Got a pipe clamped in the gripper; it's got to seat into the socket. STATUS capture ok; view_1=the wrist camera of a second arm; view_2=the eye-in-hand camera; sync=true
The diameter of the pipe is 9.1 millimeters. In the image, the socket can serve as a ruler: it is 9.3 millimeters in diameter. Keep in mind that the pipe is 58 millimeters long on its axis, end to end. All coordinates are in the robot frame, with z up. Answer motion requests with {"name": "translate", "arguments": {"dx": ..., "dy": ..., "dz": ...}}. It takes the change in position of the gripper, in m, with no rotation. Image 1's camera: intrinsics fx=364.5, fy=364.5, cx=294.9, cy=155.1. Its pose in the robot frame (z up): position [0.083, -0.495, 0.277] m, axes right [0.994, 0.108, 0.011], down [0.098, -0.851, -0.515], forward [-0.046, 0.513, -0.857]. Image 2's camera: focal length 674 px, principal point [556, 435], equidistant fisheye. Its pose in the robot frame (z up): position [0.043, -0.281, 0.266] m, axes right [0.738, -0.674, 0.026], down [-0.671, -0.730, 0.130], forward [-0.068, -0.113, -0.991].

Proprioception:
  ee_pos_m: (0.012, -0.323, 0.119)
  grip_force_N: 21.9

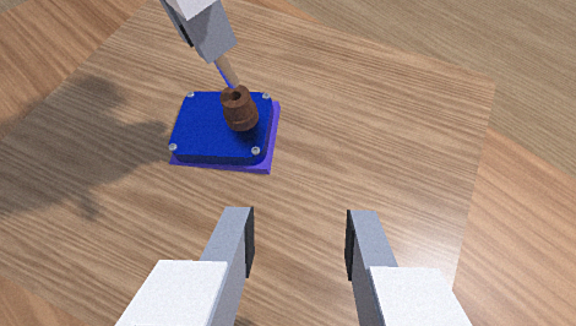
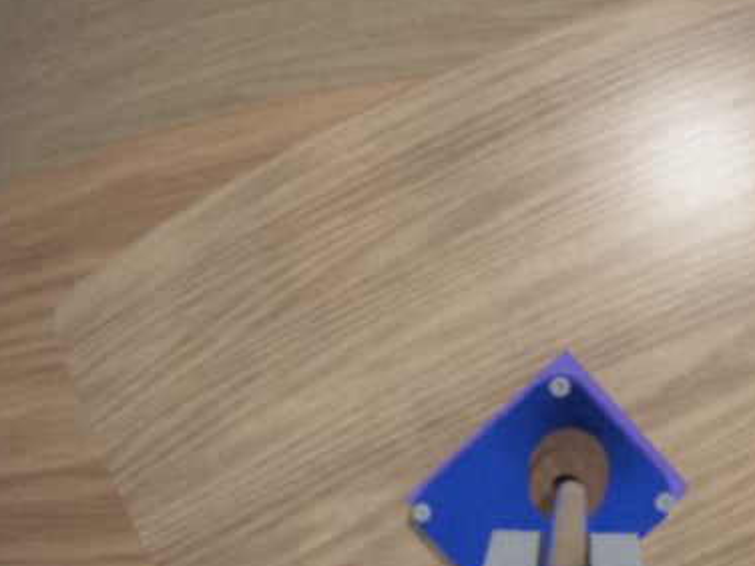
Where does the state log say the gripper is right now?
(0.012, -0.323, 0.119)

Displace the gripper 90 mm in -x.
{"name": "translate", "arguments": {"dx": -0.090, "dy": 0.000, "dz": 0.000}}
